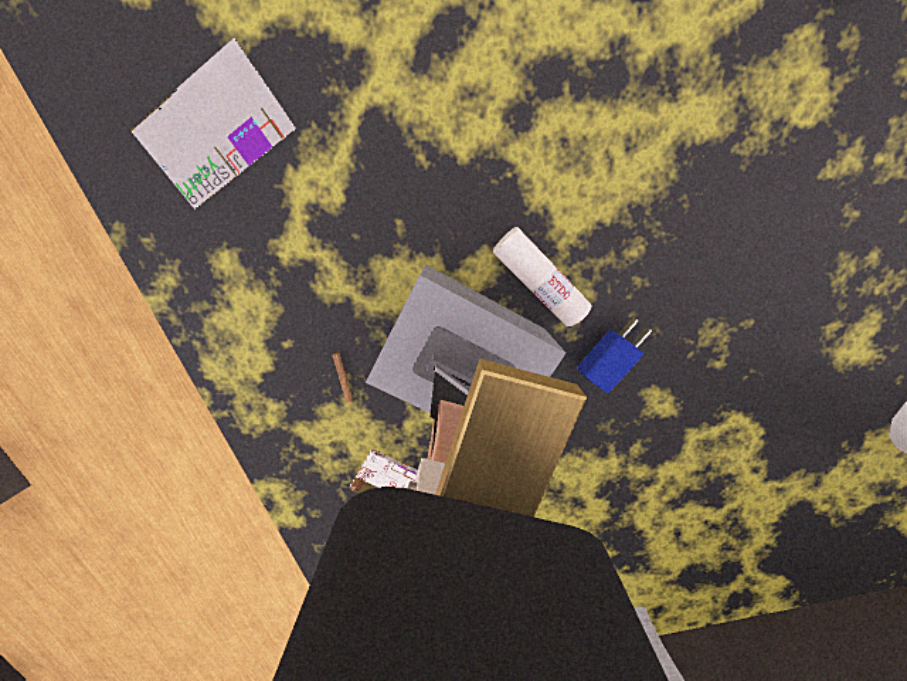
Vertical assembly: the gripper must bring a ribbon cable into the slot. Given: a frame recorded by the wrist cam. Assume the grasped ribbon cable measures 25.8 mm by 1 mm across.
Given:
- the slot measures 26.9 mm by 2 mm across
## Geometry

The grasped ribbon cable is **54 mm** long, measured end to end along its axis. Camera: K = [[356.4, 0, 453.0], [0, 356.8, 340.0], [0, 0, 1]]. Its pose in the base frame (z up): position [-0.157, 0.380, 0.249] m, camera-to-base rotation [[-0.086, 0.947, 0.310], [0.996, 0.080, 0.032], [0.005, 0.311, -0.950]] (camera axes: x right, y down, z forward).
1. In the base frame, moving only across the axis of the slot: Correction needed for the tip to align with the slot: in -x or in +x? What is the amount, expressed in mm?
2 mm +x
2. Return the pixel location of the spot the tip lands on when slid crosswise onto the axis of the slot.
x=455, y=381
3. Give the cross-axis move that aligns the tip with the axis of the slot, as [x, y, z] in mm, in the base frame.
[1.9, 0.9, 0.0]
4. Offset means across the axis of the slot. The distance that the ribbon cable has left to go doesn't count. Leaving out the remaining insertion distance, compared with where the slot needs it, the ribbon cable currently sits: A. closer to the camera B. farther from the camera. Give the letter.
A
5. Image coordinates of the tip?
x=454, y=378
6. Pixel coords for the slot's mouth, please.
x=455, y=378
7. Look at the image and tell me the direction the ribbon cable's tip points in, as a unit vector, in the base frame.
[0.00, 0.00, -1.00]
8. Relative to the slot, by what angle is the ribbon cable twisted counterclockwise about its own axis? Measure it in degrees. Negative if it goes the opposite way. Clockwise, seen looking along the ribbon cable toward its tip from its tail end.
-11
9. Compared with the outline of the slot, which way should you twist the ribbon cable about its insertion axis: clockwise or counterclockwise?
Twist it counterclockwise.
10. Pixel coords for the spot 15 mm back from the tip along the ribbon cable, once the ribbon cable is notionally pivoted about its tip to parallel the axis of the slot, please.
x=454, y=390
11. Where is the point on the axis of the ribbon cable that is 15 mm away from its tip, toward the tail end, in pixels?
x=454, y=390
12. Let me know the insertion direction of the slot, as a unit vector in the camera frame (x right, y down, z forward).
[0.00, -0.31, 0.95]
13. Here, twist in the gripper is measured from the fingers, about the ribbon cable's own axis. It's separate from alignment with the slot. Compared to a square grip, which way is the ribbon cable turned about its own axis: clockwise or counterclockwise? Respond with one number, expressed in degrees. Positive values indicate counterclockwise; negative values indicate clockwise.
-23
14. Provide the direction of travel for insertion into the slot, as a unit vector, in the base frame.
[0.00, 0.00, -1.00]
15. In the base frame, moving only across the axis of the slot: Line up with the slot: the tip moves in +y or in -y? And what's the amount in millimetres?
1 mm +y
